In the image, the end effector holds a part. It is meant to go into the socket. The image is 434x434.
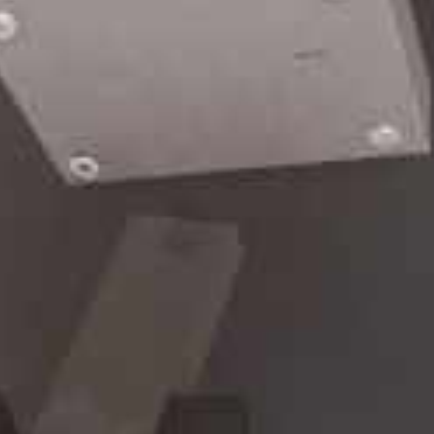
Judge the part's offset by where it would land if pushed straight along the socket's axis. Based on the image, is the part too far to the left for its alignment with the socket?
Yes
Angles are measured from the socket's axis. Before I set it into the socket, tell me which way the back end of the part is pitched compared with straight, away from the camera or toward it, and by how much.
Away from the camera by 2.9°
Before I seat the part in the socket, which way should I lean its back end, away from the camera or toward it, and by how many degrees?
Toward the camera, by 2.9 degrees.
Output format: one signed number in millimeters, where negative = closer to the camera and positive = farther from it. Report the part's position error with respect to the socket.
4.1
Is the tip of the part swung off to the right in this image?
Yes.
